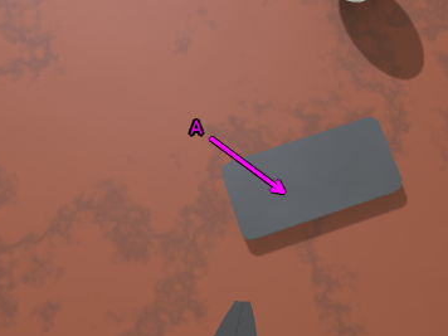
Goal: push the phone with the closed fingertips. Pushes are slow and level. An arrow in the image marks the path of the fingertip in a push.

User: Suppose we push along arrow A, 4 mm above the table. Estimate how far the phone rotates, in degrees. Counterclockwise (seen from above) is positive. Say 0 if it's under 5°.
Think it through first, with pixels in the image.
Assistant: The push goes from [211, 138] to [283, 191].
In the image, it goes mostly right.
The center of mass is at [311, 177].
The push's line passes below the center of mass.
Pushing right, below the center of mass, turns it counterclockwise.
Answer: 30
